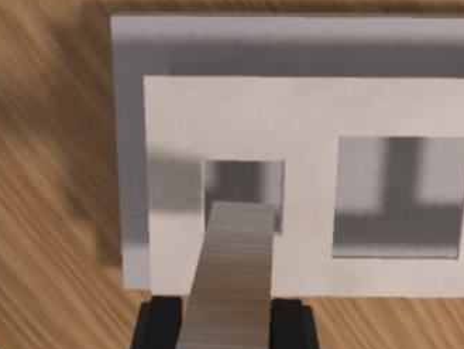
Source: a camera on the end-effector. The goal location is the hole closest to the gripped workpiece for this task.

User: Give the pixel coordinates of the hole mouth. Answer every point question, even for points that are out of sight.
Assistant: (242,198)
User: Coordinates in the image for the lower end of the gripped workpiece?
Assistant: (243,230)
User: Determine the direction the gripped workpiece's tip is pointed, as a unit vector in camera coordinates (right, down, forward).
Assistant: [0.08, -0.36, 0.93]
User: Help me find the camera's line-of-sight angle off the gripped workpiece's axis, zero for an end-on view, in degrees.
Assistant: 26°
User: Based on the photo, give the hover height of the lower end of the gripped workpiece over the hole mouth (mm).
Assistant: 24.0 mm
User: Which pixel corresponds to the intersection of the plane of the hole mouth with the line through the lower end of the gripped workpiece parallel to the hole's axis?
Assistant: (242,201)
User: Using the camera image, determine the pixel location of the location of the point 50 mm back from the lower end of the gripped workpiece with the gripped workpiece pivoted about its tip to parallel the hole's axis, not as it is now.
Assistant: (245,317)
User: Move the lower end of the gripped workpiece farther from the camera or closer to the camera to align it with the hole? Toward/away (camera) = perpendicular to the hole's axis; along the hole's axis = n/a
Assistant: closer
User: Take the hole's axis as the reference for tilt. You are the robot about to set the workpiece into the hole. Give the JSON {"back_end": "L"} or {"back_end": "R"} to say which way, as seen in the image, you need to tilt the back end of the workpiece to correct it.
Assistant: {"back_end": "R"}
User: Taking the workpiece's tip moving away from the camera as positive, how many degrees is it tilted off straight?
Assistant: -2°
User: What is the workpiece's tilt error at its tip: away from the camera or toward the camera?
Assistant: The tip is off by 2° toward the camera.
